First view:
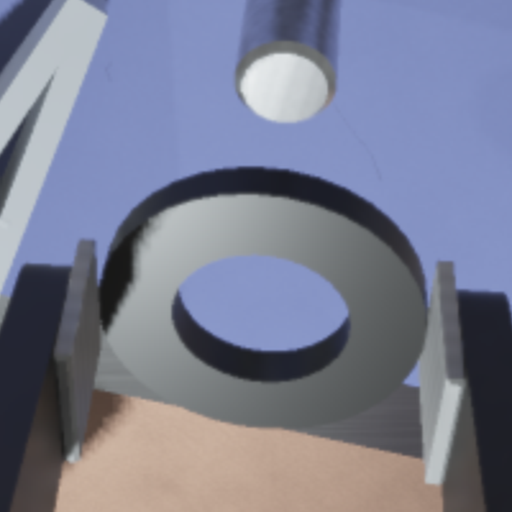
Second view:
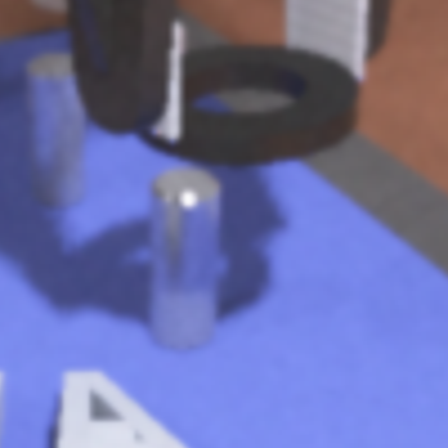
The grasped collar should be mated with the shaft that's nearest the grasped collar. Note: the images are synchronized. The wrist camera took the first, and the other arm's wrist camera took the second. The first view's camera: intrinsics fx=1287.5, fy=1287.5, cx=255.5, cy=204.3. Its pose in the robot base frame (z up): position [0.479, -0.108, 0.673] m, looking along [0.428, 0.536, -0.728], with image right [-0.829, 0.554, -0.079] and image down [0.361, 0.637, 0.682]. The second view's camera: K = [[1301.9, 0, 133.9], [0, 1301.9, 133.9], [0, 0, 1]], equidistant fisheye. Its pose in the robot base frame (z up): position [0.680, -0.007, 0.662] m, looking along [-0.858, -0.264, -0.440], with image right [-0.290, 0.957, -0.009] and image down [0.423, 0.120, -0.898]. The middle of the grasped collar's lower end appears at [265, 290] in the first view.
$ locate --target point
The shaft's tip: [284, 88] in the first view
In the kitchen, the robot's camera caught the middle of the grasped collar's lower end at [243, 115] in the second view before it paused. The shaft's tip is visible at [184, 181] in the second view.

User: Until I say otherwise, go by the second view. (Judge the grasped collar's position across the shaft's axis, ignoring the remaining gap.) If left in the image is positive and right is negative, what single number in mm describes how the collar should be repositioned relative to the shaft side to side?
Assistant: +7.8 mm
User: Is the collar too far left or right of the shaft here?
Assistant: right
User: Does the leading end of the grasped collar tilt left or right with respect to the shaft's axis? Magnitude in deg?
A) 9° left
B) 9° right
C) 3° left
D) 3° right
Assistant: D
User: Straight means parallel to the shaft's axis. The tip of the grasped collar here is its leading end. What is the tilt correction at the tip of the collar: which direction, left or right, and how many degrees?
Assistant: Left, 3°
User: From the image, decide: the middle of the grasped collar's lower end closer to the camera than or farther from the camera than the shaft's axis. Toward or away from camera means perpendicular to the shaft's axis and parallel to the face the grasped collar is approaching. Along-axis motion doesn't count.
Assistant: closer
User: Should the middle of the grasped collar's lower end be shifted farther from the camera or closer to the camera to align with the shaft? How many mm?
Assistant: farther, 9.4 mm
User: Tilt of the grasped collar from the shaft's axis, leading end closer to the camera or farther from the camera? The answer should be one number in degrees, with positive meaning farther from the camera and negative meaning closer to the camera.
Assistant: -1
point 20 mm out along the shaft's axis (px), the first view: [269, 236]
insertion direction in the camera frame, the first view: [0.08, -0.68, 0.73]
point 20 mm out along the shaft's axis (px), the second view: [185, 49]
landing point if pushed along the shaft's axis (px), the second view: [240, 215]
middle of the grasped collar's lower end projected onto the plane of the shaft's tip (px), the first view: [275, 183]
